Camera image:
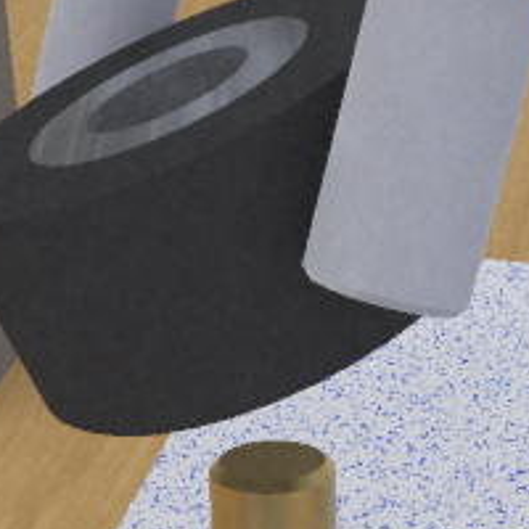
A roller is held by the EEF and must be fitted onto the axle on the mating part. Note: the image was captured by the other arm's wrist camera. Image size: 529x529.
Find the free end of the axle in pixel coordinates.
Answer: (272, 459)
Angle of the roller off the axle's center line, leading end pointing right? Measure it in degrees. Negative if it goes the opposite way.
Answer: 23
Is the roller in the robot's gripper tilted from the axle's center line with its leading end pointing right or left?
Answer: Right
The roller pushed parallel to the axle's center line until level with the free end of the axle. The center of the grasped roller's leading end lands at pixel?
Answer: (271, 446)
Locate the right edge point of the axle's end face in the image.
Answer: (325, 458)
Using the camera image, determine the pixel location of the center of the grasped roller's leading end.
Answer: (268, 297)
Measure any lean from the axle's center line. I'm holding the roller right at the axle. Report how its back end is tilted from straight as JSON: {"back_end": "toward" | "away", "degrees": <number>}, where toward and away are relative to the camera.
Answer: {"back_end": "toward", "degrees": 8}
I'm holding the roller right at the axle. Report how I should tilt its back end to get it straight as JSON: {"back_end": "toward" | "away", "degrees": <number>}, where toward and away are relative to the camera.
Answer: {"back_end": "away", "degrees": 8}
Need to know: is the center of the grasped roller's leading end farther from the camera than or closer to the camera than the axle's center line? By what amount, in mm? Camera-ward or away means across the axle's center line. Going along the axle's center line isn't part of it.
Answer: Farther, 2.9 mm
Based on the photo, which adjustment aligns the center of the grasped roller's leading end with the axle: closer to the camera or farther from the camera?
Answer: Closer
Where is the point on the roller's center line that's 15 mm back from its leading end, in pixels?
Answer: (185, 125)
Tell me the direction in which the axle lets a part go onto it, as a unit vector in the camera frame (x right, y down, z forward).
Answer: [0.01, 0.95, 0.32]
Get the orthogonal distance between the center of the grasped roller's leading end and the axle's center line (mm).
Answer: 2.9 mm
